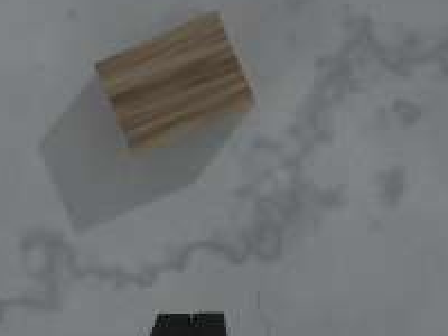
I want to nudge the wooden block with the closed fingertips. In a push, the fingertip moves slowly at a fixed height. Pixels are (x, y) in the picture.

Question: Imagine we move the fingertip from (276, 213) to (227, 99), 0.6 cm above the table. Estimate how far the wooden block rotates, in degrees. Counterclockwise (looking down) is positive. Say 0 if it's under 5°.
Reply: 23
